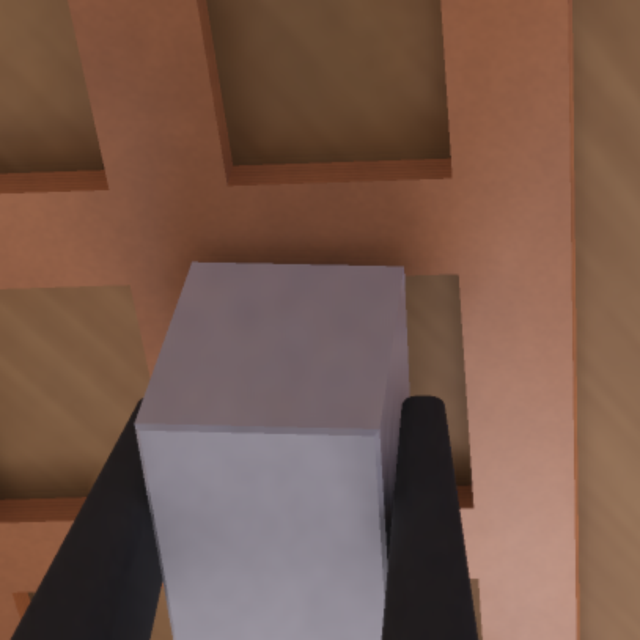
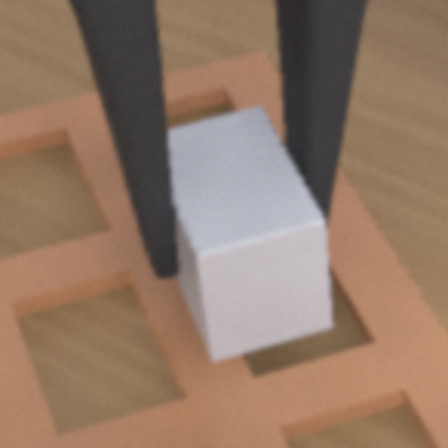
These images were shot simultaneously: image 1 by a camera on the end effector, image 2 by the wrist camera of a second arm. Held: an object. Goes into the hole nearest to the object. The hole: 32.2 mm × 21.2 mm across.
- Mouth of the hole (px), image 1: (365, 401)
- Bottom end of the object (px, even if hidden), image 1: (309, 386)
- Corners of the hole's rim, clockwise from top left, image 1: (243, 281), (458, 274), (474, 508), (281, 514)
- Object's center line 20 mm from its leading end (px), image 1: (278, 531)
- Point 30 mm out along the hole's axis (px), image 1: (340, 631)
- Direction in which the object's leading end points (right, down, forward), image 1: [0.03, -0.55, 0.84]
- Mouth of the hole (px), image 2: (280, 295)
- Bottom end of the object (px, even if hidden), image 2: (243, 283)
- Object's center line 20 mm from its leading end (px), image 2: (232, 193)
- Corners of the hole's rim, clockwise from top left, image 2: (191, 252), (304, 221), (376, 342), (253, 378)
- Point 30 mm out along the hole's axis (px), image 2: (274, 156)
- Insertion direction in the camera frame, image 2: [0.05, 0.71, 0.70]
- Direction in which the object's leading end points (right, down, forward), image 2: [0.08, 0.70, 0.71]
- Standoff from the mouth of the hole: 1.5 mm
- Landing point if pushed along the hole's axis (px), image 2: (244, 290)
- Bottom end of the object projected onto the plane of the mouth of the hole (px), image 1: (311, 376)
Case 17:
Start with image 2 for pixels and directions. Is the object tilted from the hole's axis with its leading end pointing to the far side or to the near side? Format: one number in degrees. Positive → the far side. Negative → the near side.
0
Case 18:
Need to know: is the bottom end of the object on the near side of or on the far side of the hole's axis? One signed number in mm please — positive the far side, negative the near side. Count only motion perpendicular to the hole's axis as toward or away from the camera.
+1.8
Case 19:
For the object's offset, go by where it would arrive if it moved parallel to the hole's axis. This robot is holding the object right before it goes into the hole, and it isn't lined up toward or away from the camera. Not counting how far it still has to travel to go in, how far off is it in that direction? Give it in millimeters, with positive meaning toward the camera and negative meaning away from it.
-1.8 mm
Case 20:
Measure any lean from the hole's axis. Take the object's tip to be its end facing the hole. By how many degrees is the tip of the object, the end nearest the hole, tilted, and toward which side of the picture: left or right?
2° to the right
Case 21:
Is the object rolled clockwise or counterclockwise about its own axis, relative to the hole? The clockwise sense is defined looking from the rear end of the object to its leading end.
Clockwise
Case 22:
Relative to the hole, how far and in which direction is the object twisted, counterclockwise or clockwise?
It's twisted 2° clockwise.
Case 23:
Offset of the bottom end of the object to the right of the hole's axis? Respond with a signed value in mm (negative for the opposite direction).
-6.1
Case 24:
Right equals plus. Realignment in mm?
6.1 mm
